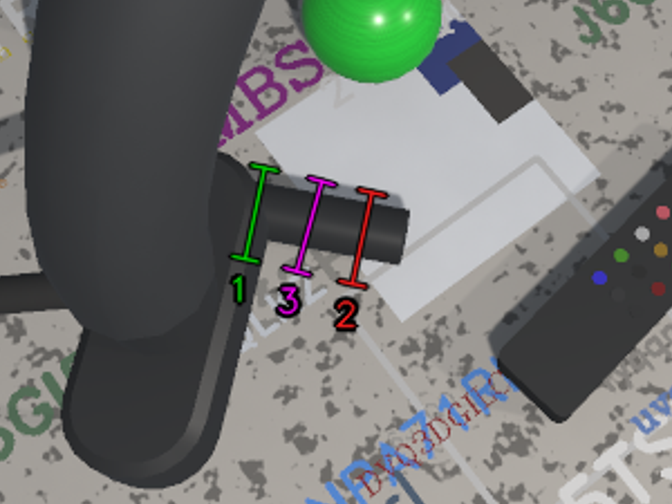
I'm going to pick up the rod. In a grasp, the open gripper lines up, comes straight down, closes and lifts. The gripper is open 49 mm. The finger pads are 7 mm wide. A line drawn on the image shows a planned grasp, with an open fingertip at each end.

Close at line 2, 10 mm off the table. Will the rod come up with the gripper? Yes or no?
Yes
